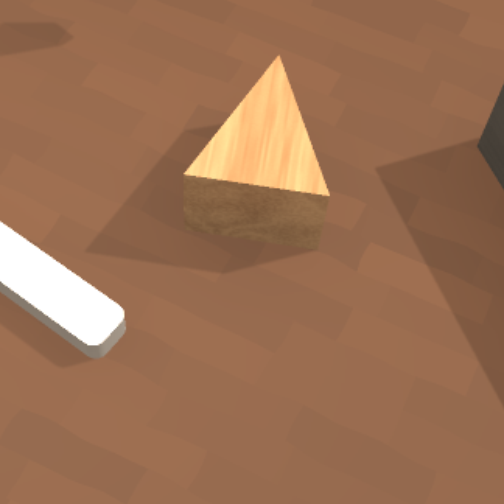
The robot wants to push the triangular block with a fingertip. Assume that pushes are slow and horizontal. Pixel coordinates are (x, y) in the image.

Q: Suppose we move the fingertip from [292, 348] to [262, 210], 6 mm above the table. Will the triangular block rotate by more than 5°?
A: No
